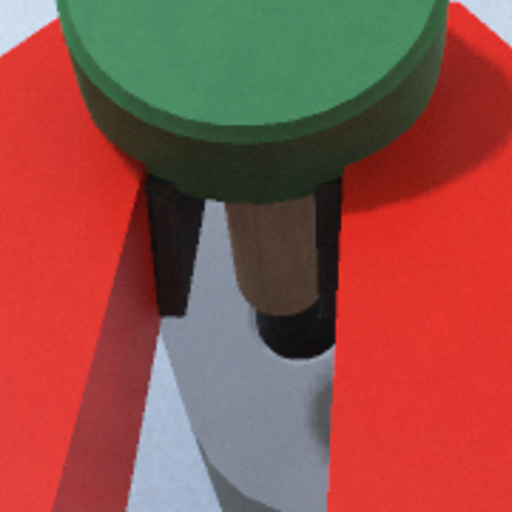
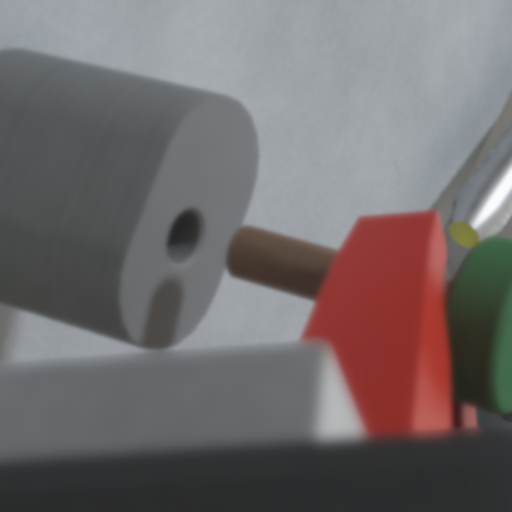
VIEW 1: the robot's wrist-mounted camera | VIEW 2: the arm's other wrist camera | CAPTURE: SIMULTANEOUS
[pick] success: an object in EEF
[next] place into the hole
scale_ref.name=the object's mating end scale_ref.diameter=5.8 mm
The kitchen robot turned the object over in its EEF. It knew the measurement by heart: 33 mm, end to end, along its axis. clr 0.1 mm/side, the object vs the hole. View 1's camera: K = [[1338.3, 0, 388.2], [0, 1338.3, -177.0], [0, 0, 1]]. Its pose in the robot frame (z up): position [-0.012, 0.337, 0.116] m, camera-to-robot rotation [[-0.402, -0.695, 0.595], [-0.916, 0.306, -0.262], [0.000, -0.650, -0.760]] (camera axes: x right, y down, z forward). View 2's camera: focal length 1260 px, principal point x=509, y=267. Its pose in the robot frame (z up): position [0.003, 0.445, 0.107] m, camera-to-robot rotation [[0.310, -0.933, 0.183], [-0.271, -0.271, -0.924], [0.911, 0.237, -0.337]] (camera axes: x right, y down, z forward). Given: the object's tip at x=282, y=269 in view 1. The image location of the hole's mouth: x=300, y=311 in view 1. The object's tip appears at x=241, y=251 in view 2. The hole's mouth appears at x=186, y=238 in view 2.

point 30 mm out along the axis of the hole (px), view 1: x=270, y=81
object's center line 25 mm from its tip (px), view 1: x=263, y=55
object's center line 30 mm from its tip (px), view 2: x=500, y=325
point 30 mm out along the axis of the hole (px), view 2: x=433, y=306
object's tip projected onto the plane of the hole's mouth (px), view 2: x=183, y=235
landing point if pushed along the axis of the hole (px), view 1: x=289, y=314

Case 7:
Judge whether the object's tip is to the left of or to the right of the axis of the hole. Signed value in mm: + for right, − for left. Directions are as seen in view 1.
-0.8

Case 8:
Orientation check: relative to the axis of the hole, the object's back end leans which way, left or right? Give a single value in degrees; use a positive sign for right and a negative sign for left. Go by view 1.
1

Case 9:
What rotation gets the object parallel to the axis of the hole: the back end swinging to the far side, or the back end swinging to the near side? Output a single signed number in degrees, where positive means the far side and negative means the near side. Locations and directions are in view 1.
0

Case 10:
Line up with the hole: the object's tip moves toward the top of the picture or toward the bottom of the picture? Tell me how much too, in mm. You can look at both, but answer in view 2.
down, 0.2 mm
